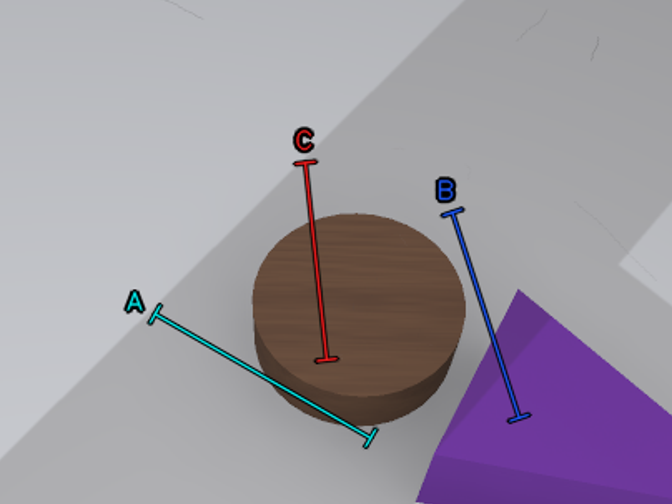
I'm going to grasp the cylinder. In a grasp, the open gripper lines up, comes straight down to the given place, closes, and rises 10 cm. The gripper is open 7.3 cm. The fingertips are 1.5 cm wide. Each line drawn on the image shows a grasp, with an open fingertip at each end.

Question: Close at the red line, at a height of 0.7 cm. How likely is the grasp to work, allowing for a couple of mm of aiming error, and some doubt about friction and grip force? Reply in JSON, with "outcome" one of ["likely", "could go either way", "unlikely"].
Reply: {"outcome": "unlikely"}
